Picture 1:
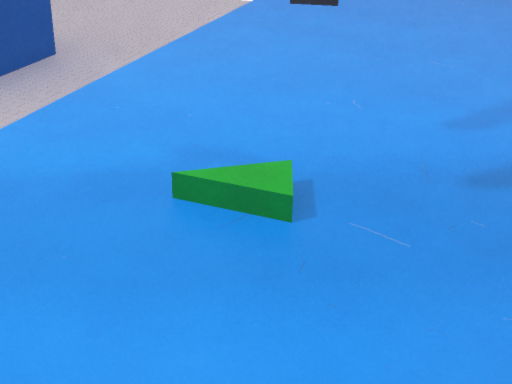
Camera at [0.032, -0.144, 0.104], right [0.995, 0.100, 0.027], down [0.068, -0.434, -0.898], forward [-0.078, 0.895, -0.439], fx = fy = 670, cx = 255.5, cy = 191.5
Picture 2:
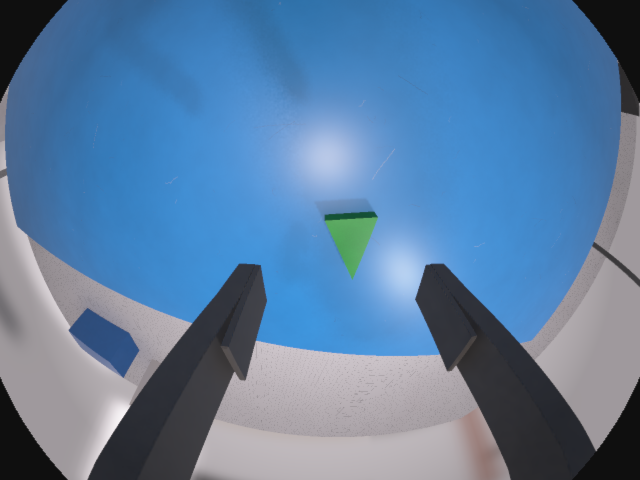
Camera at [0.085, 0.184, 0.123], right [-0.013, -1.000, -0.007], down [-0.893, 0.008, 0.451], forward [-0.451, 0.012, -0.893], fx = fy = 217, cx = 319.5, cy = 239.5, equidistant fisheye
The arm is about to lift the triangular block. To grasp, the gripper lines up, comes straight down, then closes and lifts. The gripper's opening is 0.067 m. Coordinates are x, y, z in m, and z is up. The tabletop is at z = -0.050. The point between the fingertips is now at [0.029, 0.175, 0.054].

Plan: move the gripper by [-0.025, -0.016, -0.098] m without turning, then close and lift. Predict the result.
It's held firmly, and lifts cleanly.

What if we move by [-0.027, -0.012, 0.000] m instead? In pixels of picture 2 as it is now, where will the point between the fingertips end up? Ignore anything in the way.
[366, 326]

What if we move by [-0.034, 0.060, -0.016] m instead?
[236, 311]

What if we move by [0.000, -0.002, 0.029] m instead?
[358, 342]

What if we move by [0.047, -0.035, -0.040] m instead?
[407, 159]

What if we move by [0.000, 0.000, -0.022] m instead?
[341, 257]

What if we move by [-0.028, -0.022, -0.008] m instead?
[382, 314]

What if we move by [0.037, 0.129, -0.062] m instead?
[160, 184]

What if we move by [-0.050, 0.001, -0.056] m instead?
[334, 290]
